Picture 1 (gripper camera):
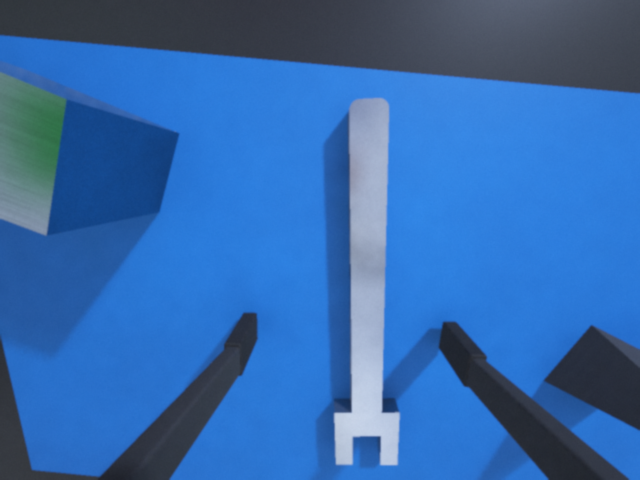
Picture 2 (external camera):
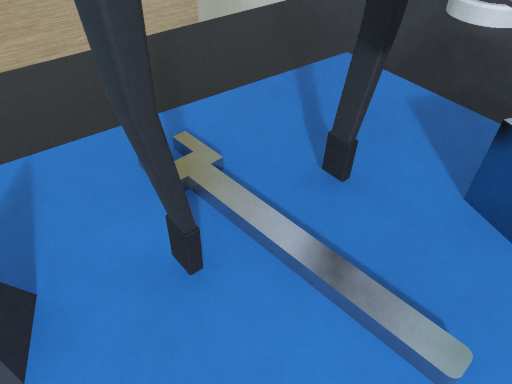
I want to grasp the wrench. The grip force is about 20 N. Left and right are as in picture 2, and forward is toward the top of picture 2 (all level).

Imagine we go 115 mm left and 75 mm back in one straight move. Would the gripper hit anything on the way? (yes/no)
yes
